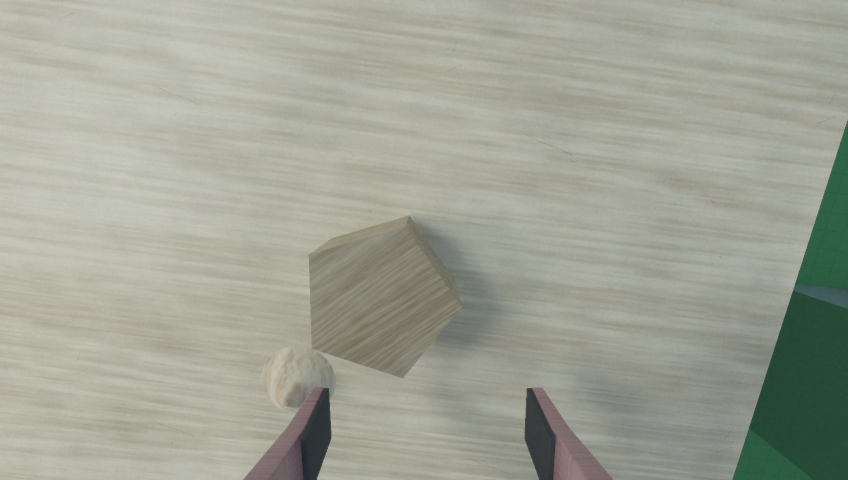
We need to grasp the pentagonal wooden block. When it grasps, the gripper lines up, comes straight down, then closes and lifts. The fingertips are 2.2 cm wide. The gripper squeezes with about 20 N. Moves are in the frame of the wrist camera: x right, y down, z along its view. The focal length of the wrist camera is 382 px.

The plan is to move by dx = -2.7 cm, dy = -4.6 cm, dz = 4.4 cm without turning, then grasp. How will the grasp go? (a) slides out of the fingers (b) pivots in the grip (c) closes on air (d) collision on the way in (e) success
d

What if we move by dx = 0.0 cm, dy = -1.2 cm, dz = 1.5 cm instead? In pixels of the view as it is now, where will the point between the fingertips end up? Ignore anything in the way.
(427, 369)

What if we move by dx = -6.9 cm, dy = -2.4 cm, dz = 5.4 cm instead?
(296, 322)

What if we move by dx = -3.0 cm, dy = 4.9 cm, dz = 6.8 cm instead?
(374, 444)

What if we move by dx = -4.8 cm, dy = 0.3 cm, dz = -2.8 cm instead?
(277, 463)

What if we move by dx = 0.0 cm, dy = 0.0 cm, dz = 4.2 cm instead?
(426, 374)

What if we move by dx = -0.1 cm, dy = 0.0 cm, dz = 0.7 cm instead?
(424, 405)

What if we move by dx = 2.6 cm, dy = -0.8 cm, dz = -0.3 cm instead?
(496, 395)
